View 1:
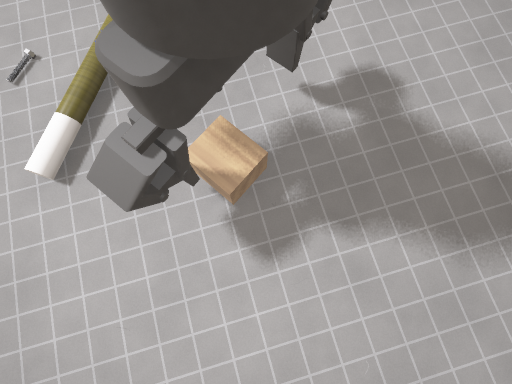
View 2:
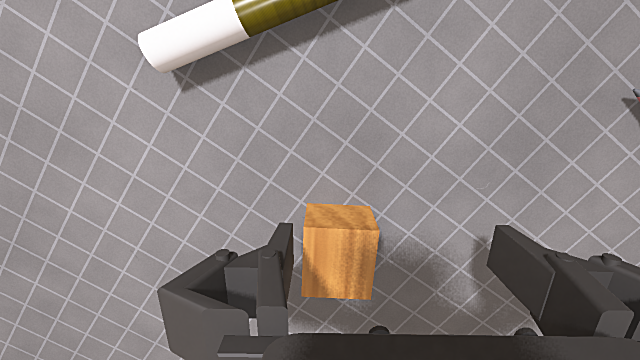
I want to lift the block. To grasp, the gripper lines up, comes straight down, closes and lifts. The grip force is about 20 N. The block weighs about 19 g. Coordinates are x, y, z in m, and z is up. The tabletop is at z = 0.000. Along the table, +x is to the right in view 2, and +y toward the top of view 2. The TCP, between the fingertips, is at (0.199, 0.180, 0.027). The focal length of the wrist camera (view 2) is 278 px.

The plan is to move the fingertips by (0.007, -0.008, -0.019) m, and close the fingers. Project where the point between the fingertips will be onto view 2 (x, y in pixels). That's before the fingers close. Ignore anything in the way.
(395, 238)

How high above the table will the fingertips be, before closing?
0.008 m

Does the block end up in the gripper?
No

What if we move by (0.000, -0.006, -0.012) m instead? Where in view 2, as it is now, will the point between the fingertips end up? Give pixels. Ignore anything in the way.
(385, 243)

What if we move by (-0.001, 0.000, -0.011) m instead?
(384, 232)

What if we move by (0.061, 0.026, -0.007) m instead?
(535, 184)
